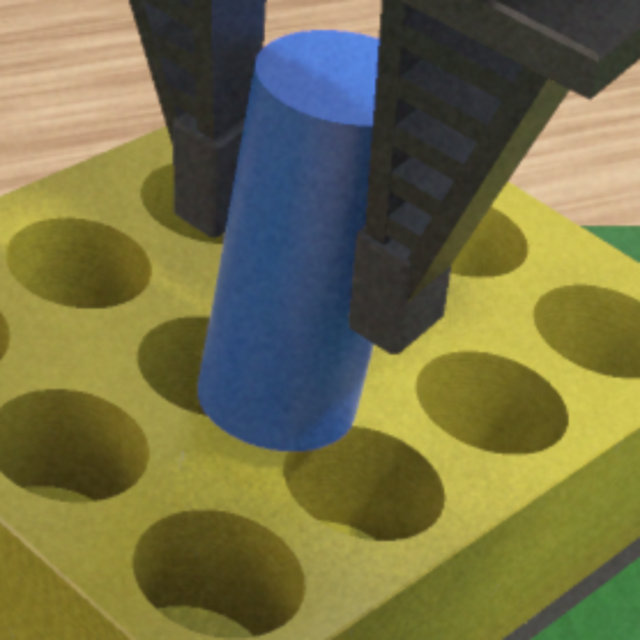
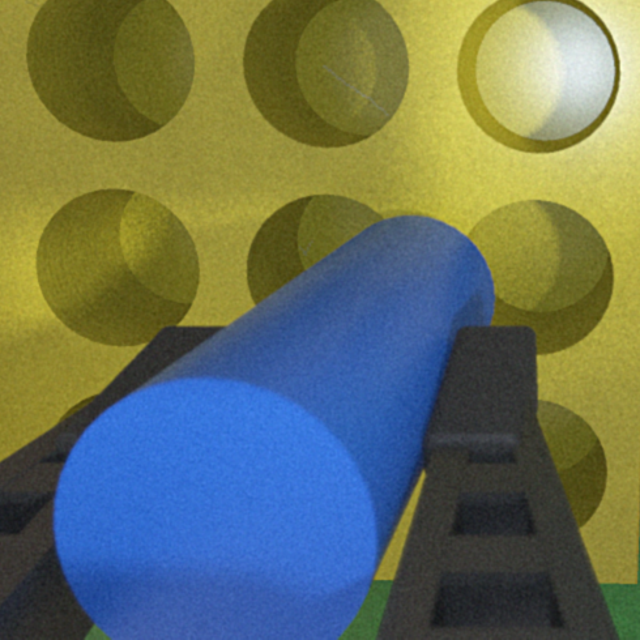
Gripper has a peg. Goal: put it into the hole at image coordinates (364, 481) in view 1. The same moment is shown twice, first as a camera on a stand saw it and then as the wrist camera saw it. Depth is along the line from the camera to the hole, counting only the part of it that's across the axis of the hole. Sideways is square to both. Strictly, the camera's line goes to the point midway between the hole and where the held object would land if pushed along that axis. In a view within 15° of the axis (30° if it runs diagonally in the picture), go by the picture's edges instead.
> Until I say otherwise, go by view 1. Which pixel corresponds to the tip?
(277, 398)

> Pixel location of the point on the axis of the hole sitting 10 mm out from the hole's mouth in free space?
(380, 431)

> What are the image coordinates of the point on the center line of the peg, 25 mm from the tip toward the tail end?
(306, 262)

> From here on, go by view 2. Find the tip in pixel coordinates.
(413, 295)

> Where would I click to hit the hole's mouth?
(534, 278)

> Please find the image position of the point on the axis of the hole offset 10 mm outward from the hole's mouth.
(529, 298)

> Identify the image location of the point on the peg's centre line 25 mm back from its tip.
(354, 366)

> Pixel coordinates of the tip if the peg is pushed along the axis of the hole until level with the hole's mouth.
(419, 286)

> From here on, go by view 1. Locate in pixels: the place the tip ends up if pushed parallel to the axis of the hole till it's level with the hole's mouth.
(270, 420)

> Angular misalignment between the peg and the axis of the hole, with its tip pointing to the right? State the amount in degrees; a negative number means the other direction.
3

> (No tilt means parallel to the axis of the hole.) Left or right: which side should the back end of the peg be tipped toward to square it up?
Right

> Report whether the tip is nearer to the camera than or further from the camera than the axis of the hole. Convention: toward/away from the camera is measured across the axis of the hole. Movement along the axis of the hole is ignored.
Further

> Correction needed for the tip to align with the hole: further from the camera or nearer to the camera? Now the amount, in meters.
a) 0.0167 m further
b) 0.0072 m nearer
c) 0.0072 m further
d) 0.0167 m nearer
b

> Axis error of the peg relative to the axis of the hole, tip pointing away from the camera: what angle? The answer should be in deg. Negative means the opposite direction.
0
